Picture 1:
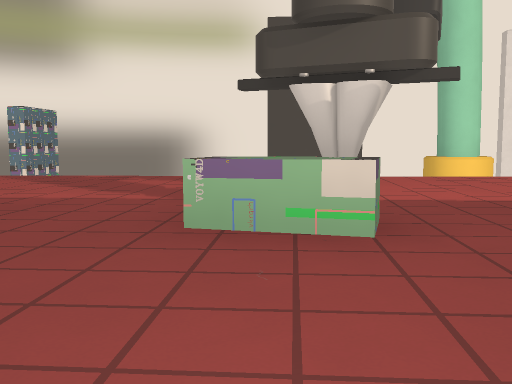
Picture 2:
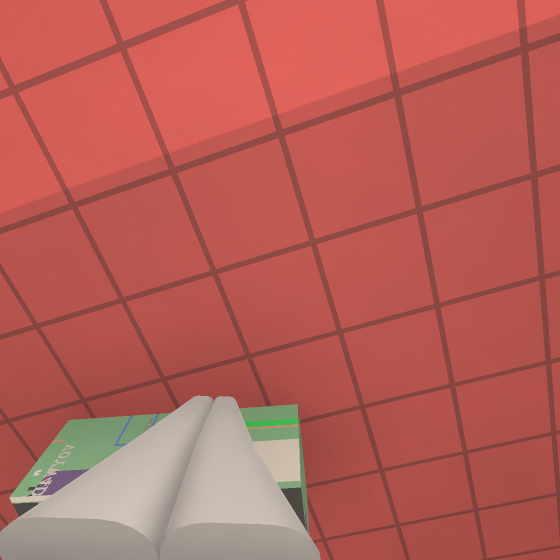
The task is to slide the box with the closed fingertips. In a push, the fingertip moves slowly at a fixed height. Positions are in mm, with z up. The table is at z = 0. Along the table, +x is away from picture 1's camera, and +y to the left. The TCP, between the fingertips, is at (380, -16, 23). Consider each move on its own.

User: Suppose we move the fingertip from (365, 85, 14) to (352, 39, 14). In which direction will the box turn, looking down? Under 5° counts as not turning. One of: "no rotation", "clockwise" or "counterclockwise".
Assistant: no rotation

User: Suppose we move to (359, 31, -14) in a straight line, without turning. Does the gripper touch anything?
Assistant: Yes.
